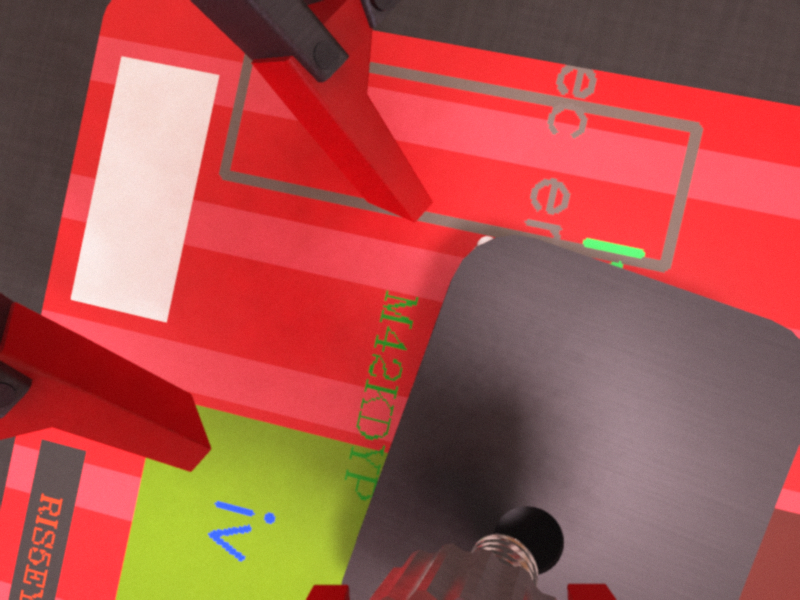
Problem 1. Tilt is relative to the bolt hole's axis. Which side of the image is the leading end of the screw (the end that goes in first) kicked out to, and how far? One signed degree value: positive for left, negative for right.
-16.8°
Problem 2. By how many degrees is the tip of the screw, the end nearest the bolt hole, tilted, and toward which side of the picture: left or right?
16.8° to the right
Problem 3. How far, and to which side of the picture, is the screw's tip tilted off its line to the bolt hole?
16.8° to the right
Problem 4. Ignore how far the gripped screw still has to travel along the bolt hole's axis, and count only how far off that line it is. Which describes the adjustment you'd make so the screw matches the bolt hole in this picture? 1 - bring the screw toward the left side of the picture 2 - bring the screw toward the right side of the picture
2
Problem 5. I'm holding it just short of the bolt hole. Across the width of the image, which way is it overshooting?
To the left.
